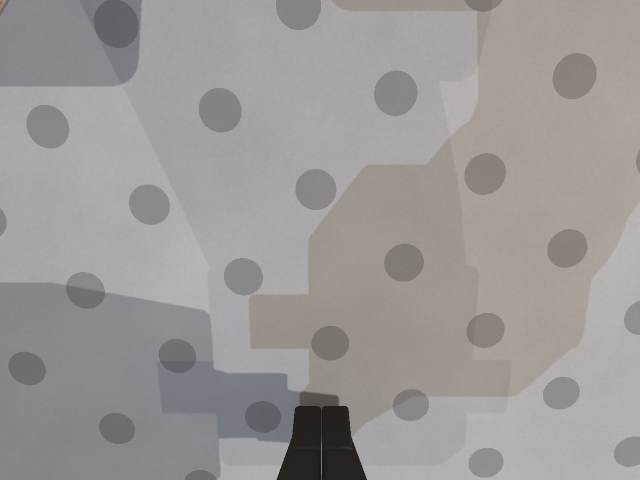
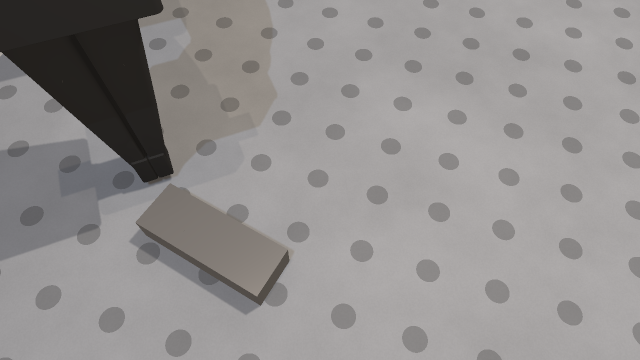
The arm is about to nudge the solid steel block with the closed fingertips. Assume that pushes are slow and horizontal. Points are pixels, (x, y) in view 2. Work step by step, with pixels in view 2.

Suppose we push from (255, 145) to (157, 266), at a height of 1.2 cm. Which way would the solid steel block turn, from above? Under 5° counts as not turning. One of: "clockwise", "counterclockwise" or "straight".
Center of mass: (213, 242)
Looking along the push, its line passes 1.4 cm right of the center of mass.
Pushing on the right turns it counterclockwise.
Answer: counterclockwise
